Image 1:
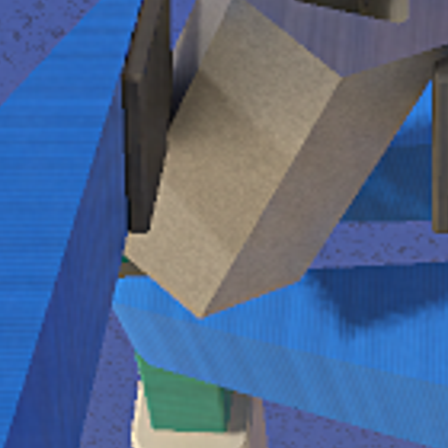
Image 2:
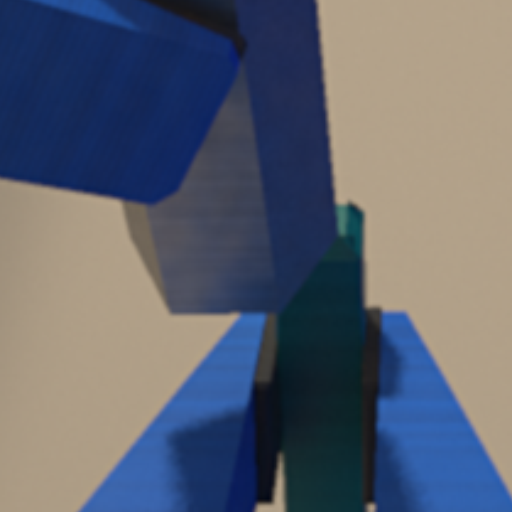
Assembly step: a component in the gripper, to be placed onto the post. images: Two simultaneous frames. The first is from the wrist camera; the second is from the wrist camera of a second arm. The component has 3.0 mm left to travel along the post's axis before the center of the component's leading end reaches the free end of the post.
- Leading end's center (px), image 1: (214, 211)
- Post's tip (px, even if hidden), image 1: (152, 147)
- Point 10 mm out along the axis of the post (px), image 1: (143, 95)
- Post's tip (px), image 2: (319, 219)
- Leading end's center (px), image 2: (234, 237)
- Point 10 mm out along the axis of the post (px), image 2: (317, 138)
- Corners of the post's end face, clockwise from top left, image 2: (286, 199), (356, 199), (354, 241), (280, 241)
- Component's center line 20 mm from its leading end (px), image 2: (212, 104)
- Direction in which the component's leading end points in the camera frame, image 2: [0.02, 0.76, 0.65]
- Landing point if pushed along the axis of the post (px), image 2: (236, 262)
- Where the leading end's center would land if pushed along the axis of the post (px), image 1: (216, 226)
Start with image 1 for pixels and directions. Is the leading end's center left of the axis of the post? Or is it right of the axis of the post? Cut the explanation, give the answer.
Right
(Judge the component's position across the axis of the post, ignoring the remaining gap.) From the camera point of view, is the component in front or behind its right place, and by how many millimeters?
In front, 9.9 mm
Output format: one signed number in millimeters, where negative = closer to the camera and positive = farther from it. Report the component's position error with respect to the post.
-9.9
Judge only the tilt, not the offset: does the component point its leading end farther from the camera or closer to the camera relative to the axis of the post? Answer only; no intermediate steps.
Farther
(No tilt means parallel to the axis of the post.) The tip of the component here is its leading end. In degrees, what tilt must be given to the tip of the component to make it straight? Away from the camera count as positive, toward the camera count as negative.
-6.5°
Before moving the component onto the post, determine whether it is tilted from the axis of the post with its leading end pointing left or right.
Left
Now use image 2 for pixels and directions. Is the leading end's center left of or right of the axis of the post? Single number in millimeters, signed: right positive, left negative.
-8.9
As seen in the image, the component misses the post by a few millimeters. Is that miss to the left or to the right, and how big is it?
To the left, 8.9 mm
